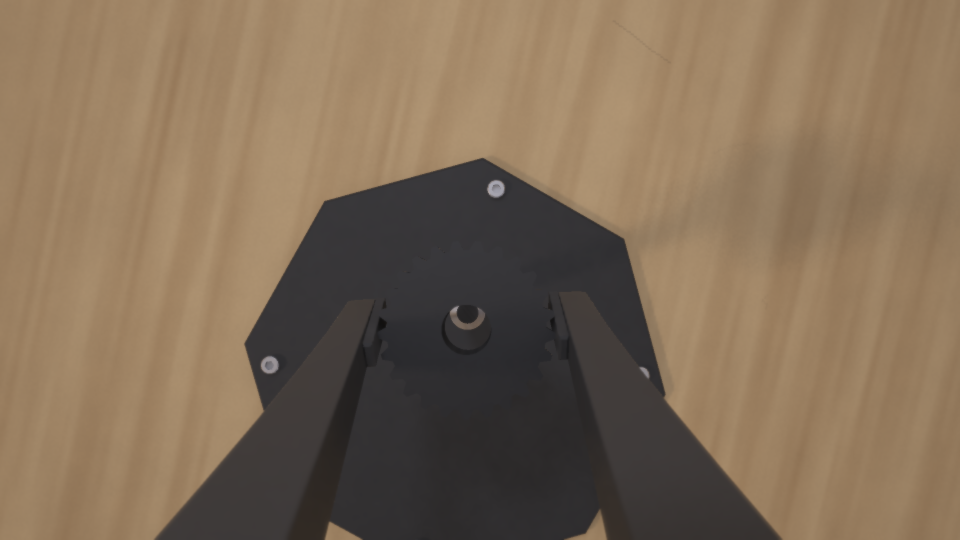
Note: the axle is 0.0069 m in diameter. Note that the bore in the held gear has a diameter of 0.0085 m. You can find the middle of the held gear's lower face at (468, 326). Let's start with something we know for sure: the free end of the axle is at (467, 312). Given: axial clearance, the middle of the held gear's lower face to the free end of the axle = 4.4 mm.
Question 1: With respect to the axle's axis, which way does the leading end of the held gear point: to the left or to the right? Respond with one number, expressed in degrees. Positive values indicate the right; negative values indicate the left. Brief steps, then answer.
Leading end at (468, 326)
10 mm back along its center line: (465, 330)
If it were straight, that would be at (467, 334)
The difference has a component of 2.0 px to the left
At about 6.03 px/mm, that's 2.0 / 6.03 = 0.3 mm
Its back end leans asin(0.3 / 10) = 2° that way, so its leading end points to the right
=> 2
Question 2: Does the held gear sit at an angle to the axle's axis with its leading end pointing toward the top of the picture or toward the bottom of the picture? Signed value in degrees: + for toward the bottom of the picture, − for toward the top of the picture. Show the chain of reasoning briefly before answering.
Leading end at (468, 326)
10 mm back along its center line: (465, 330)
If it were straight, that would be at (467, 334)
The difference has a component of 3.2 px toward the top of the picture
At about 6.01 px/mm, that's 3.2 / 6.01 = 0.5 mm
Its back end leans asin(0.5 / 10) = 3° that way, so its leading end points toward the bottom of the picture
=> 3
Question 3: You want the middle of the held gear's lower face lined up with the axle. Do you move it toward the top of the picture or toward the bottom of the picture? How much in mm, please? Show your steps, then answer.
Leading end at (468, 326), axle at (467, 312)
Gap along the axis ≈ 4.4 mm
Pushed straight on, it lands at (468, 323)
Its miss has a component of 10.9 px toward the bottom of the picture
Scale that way ≈ 5.21 px/mm
Offset = 10.9 / 5.21 = 2.1 mm
=> 2.1 mm up
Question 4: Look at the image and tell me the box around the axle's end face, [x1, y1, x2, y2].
[456, 301, 478, 323]
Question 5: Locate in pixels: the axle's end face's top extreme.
(467, 301)
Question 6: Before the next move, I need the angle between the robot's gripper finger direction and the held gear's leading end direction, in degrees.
29
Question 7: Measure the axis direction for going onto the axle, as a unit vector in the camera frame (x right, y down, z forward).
[-0.02, -0.03, 1.00]
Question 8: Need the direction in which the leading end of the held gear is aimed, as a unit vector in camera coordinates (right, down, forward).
[0.02, 0.03, 1.00]
